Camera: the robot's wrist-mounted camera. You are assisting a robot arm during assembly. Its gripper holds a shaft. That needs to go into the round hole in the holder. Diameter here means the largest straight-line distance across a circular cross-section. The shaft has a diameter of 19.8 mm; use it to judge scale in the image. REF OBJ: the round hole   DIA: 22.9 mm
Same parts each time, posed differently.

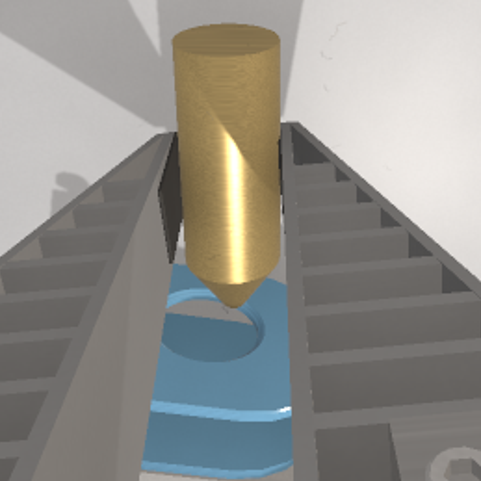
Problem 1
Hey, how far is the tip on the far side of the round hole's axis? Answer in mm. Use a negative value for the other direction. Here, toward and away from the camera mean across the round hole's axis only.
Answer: -0.5
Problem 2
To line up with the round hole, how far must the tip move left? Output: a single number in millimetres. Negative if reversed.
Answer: 4.9
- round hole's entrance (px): x=207, y=323
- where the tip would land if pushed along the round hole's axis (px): x=229, y=327

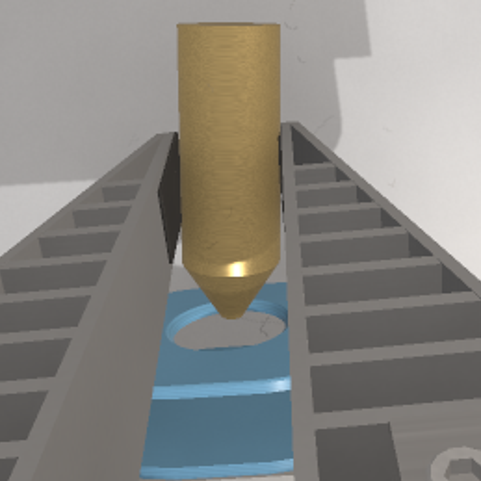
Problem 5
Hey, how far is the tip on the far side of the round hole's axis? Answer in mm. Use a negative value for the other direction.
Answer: 2.4
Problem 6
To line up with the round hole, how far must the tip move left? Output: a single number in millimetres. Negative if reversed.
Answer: 0.7
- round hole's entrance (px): x=229, y=323
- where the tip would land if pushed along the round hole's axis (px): x=232, y=317

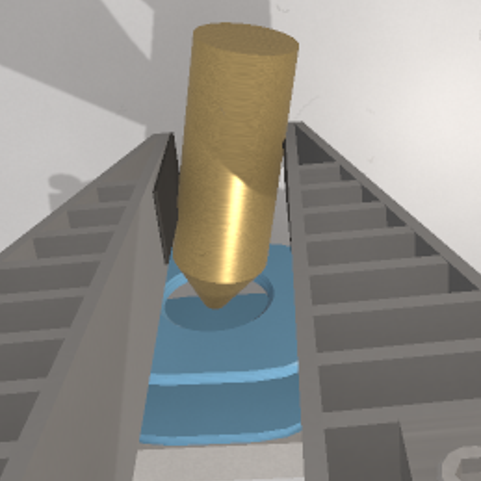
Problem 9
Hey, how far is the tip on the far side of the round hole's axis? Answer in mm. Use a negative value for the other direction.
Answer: -3.6
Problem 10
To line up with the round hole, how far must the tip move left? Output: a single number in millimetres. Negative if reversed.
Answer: -0.5
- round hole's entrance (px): x=216, y=295
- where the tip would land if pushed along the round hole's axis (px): x=214, y=304

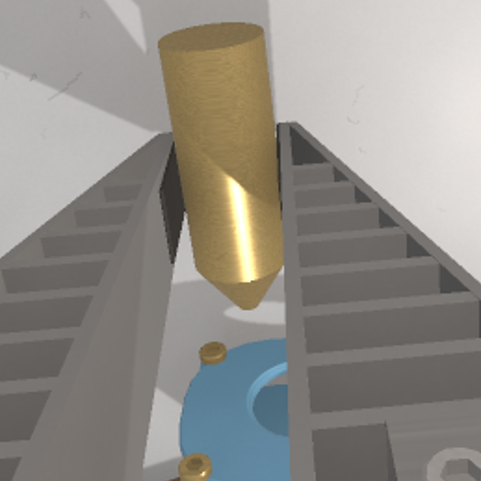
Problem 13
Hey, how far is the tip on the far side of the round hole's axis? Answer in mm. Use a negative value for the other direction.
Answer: -0.8
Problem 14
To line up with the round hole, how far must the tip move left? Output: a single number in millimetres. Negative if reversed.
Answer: -9.3
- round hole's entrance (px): x=301, y=396
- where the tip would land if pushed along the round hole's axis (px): x=261, y=403

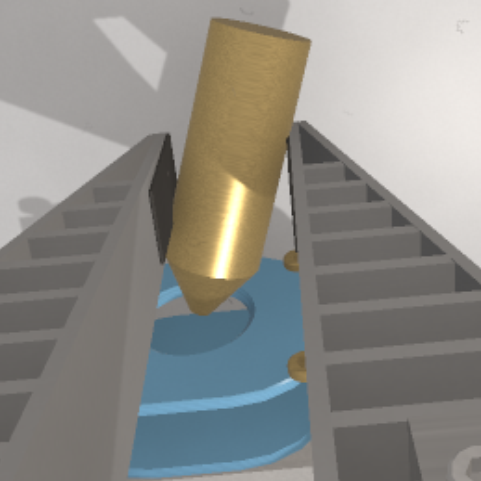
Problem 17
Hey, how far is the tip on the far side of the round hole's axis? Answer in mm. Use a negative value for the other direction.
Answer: -1.3
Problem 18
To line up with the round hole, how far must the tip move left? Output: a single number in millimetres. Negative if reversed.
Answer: 1.3
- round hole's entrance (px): x=194, y=315
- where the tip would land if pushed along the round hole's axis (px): x=201, y=318

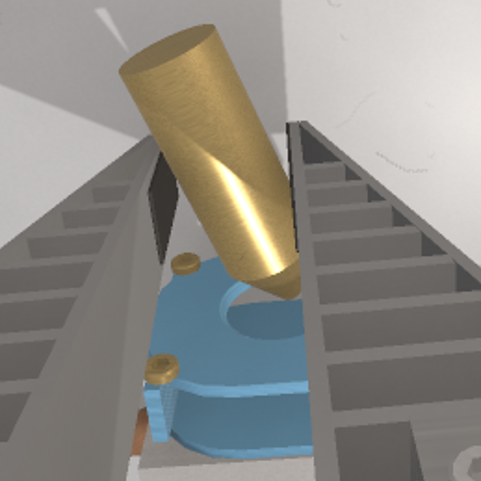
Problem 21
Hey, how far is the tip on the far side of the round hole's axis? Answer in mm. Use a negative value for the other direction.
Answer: 1.5
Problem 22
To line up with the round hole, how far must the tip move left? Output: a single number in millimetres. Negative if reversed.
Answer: 3.0
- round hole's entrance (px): x=278, y=301
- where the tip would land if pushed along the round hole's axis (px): x=292, y=296

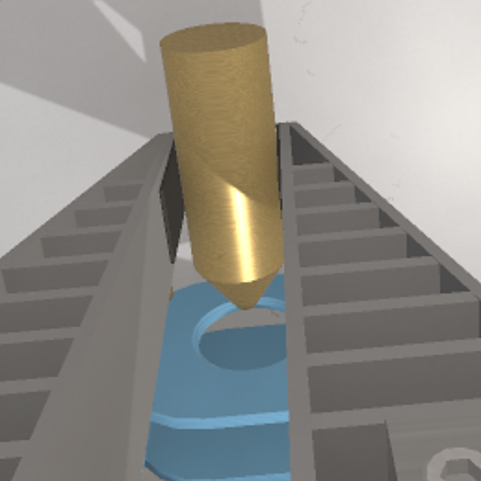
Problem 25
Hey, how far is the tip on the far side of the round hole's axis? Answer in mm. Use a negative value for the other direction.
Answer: 0.0
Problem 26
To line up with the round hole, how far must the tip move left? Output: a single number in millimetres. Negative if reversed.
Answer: 0.0
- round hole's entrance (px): x=249, y=331
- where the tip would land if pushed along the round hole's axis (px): x=249, y=331
